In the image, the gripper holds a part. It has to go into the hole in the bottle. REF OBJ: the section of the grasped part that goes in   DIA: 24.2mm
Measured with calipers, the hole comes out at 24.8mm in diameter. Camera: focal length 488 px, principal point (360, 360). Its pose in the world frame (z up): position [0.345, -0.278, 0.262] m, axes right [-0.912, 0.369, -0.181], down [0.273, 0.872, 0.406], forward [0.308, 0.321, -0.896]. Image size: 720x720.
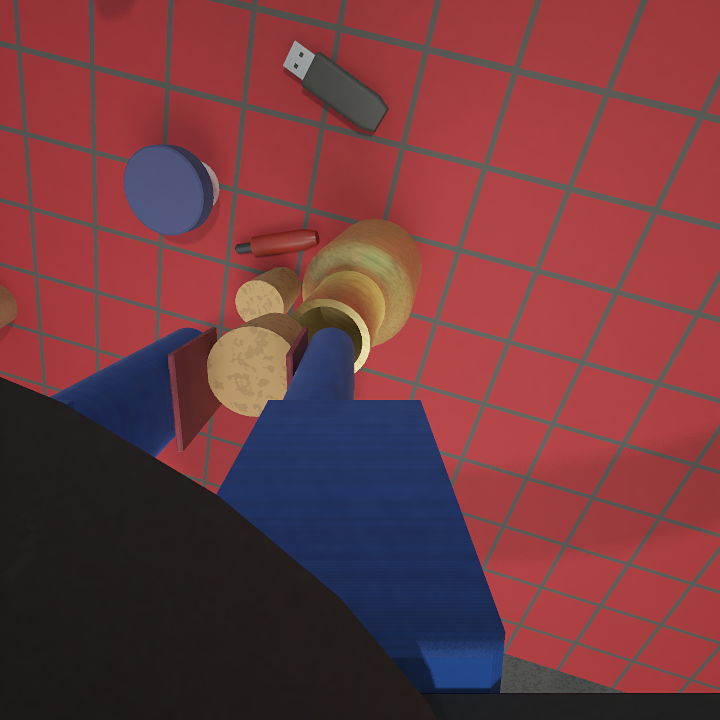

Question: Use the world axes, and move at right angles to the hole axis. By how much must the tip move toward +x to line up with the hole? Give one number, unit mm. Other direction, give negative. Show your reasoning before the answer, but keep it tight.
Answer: Move to the right ≈ 17.6 mm, along [-0.93, 0.38, 0.00]
Move toward the bottom of the picture ≈ -1.1 mm, along [0.38, 0.93, 0.00]
x: 17.6 × -0.93 + -1.1 × 0.38 = -16.8 mm
Answer: -16.8

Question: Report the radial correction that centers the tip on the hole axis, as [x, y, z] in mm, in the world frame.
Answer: [-16.7, 5.6, 0.0]

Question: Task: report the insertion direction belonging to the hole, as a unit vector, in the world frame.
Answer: [0.00, 0.00, -1.00]

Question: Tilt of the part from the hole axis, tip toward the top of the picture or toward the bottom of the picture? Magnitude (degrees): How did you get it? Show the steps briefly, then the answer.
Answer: Tip at (276, 343)
30 mm back along its center line: (259, 365)
If it were straight, that would be at (242, 381)
The difference has a component of 16.1 px toward the top of the picture
At about 3.1 px/mm, that's 16.1 / 3.1 = 5.2 mm
Its back end leans asin(5.2 / 30) = 10° that way, so its tip points toward the bottom of the picture
Answer: 10° down

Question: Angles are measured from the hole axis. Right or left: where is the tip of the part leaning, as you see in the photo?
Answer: left

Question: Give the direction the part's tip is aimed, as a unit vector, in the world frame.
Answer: [0.23, 0.09, -0.97]

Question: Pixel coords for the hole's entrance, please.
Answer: (327, 340)

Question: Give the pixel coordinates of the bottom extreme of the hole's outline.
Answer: (328, 372)

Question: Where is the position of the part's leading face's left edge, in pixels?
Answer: (245, 342)

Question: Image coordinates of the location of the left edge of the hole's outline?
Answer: (293, 338)

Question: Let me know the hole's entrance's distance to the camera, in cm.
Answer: 17.0 cm

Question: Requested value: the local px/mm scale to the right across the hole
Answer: 2.8

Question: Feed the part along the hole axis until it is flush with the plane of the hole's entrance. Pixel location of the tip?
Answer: (278, 340)

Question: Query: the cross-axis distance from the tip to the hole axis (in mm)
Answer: 17.6

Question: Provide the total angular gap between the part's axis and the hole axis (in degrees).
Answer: 14
